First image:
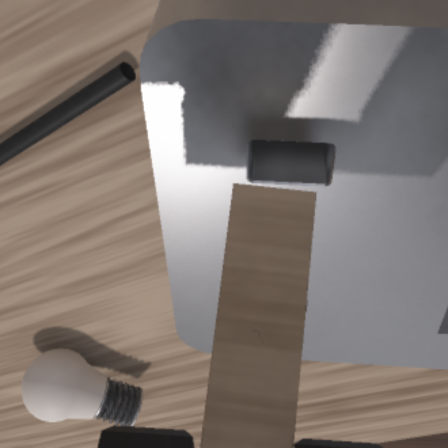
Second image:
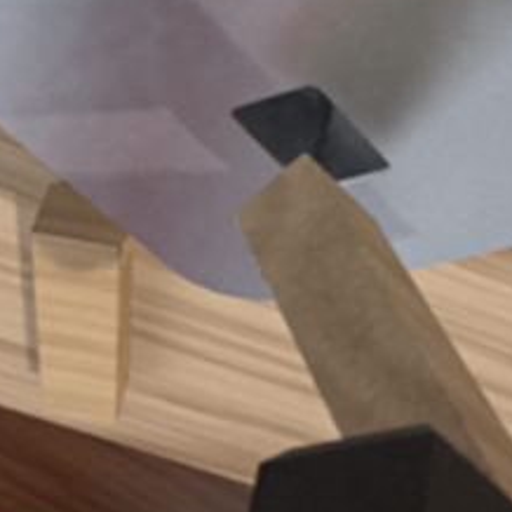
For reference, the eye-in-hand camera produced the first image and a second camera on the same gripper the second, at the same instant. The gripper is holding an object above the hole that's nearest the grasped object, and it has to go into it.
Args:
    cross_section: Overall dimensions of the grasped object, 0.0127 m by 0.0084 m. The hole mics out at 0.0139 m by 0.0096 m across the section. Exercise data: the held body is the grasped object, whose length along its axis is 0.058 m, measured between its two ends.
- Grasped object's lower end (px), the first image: (275, 191)
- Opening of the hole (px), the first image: (290, 163)
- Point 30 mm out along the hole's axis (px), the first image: (286, 327)
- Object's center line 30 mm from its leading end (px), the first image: (252, 396)
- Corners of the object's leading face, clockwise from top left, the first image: (232, 182), (316, 192), (314, 199), (236, 191)
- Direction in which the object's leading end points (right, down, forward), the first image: [0.12, -0.96, 0.25]
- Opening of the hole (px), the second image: (312, 141)
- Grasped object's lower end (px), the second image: (306, 217)
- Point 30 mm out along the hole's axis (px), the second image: (243, 453)
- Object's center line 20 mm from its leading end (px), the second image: (392, 371)
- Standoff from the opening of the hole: 6.9 mm
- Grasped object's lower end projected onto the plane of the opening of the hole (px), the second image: (319, 156)
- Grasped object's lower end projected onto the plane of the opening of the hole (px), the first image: (276, 160)
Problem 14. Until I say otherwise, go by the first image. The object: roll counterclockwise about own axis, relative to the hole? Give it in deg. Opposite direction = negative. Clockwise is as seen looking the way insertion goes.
0
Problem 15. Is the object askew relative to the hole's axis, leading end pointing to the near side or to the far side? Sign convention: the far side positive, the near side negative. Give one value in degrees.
-34
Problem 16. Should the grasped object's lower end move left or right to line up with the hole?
Right
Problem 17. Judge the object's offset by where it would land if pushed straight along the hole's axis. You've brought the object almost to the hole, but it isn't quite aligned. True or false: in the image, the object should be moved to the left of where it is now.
False
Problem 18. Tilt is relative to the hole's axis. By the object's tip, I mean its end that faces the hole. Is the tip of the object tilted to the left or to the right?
The tip is tilted to the right.
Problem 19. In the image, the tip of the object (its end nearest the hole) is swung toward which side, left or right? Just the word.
right
